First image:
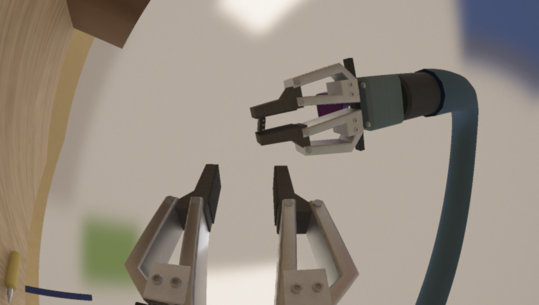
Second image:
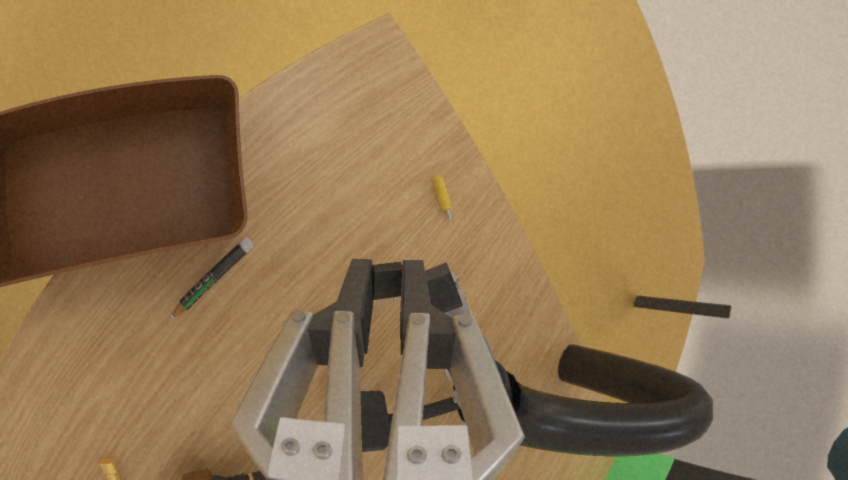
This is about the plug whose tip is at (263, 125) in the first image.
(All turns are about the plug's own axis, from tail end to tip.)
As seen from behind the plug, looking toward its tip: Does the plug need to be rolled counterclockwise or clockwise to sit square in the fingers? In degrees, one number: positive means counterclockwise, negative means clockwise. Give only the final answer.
-16

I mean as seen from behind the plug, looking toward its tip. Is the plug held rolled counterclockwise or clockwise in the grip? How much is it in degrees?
Counterclockwise, 16°

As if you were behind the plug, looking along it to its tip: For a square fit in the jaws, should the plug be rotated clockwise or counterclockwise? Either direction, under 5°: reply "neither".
Clockwise

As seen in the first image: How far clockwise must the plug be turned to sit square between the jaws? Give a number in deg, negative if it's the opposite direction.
-16
